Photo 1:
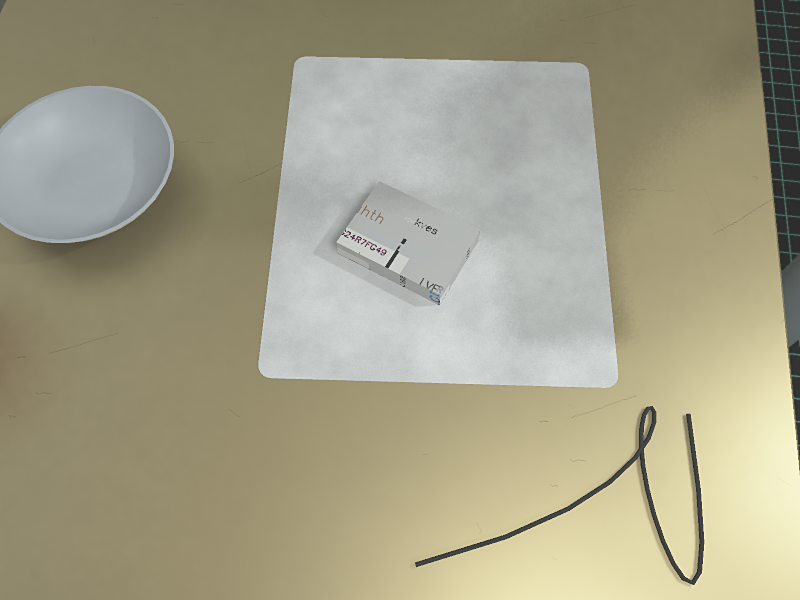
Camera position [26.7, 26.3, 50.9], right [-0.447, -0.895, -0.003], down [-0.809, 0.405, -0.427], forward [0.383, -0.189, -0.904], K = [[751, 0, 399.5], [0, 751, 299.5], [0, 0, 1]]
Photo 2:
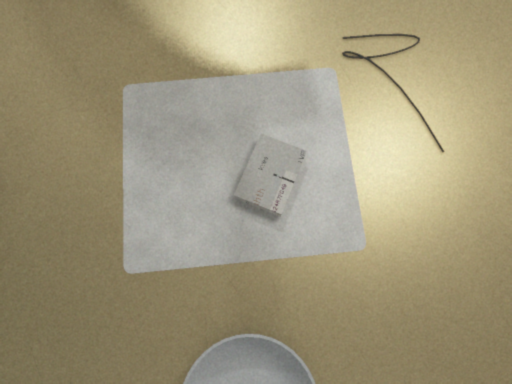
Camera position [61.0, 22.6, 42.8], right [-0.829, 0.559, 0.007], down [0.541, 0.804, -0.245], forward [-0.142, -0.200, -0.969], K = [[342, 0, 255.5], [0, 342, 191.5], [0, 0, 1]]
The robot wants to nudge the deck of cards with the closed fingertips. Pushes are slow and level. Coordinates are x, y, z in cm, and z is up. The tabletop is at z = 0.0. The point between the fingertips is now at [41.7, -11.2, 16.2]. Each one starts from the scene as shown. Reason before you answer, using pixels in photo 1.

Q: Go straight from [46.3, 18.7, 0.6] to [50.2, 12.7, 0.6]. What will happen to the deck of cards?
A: Center of mass: [408, 241]
Path: [375, 335] to [423, 259]
Looking along the push, its line passes 1.7 cm right of the center of mass.
Pushing on the right turns it counterclockwise.
Answer: It slides, and turns counterclockwise by about 40° (seen from above).

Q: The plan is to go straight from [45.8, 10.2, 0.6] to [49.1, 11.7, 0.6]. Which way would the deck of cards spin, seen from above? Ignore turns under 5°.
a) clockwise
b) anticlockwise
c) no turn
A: Center of mass: [408, 241]
Path: [480, 292] to [442, 266]
Looking along the push, its line passes 0.1 cm right of the center of mass.
That leaves almost no lever to turn it.
Answer: c
